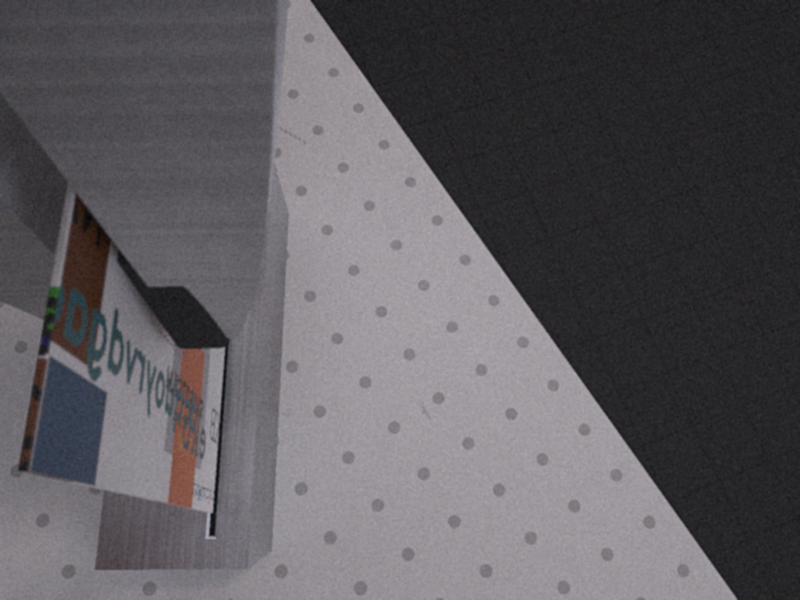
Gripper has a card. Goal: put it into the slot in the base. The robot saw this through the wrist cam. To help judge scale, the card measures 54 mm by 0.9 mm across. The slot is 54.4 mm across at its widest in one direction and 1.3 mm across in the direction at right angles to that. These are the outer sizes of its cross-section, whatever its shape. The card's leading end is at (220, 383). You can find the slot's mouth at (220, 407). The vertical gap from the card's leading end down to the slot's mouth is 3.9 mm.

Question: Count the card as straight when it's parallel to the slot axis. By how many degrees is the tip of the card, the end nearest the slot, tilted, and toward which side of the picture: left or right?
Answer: 2° to the left
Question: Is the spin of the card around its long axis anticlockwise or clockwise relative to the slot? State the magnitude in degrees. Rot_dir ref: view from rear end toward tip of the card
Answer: 1 degree anticlockwise
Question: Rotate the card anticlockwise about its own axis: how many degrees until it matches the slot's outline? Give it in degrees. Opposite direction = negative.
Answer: -1
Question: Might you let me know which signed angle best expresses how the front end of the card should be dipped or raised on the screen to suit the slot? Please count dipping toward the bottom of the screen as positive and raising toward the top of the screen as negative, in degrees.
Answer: -5°
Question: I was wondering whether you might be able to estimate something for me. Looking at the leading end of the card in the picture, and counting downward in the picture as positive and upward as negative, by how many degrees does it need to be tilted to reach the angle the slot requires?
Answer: -5°
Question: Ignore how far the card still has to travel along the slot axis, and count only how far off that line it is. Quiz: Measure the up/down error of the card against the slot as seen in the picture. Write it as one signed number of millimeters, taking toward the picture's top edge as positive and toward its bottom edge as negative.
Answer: +5 mm
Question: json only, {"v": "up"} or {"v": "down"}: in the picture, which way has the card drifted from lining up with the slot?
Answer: {"v": "up"}
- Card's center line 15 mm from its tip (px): (207, 366)
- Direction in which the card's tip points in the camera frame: [-0.10, 0.34, 0.94]
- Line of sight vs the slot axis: 14 degrees
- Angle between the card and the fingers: 12 degrees
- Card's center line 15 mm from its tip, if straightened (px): (204, 372)
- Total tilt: 5 degrees
